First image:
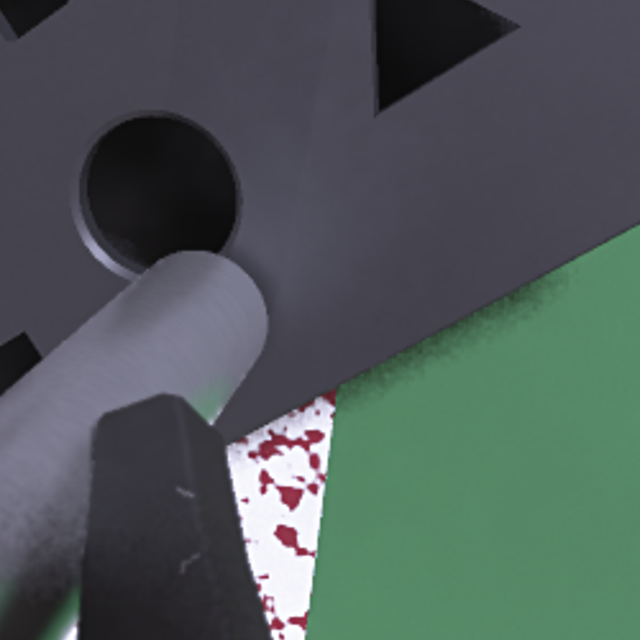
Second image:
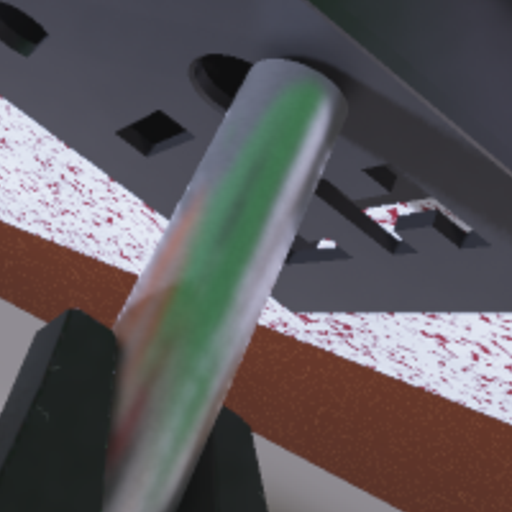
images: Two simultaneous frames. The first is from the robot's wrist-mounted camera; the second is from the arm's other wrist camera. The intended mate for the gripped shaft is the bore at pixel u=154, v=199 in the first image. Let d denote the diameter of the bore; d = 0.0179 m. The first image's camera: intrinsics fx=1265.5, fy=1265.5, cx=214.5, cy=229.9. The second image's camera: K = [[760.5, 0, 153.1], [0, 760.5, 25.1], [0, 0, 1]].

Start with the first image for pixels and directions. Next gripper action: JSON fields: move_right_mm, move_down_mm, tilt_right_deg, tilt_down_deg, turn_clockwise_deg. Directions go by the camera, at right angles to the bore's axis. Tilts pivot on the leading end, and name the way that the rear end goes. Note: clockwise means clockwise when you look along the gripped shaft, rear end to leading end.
{"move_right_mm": -5.4, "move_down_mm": -12.3, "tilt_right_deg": 0, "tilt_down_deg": 0, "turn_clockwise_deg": 0}
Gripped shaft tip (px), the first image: [198, 319]
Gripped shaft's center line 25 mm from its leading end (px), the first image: [122, 403]
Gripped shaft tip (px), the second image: [297, 93]
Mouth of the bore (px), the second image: [242, 94]
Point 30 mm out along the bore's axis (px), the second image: [155, 258]
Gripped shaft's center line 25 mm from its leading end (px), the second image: [224, 243]
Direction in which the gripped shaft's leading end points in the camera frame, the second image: [0.47, -0.72, 0.51]
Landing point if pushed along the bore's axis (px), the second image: [302, 82]
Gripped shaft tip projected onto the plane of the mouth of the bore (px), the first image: [203, 312]

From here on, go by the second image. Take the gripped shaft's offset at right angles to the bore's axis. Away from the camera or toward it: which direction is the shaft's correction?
Away from the camera.
